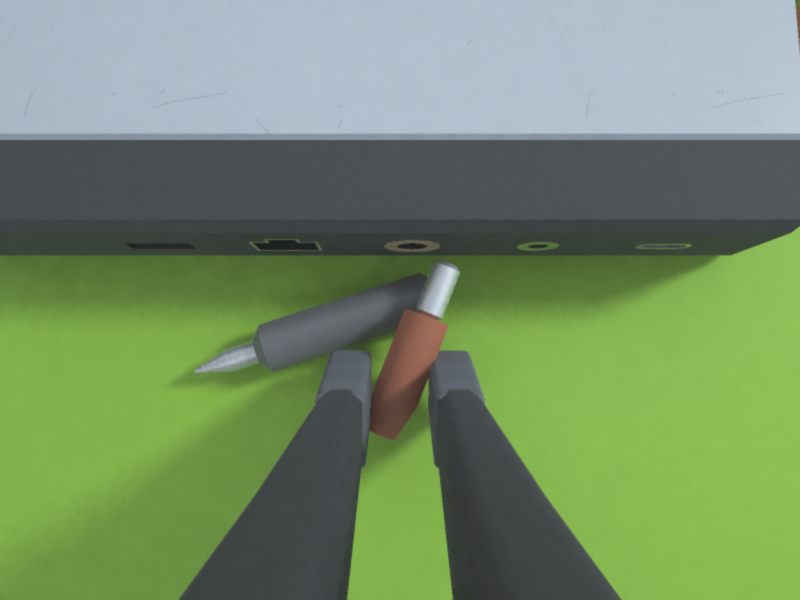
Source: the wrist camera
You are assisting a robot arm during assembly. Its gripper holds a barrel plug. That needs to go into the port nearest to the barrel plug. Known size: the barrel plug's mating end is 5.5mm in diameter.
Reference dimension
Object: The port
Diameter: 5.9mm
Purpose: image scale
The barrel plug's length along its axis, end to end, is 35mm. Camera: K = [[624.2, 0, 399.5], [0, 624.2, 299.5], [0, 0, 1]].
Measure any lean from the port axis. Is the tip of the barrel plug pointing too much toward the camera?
Yes

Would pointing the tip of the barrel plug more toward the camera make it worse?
Yes

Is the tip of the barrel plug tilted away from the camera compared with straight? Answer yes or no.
no

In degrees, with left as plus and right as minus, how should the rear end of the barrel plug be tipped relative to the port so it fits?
-21.8°

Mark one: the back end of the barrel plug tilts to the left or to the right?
left

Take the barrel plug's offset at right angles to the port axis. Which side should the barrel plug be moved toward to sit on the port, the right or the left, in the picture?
left

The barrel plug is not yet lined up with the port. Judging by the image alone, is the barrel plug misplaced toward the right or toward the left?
Toward the right

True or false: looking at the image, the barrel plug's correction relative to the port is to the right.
False
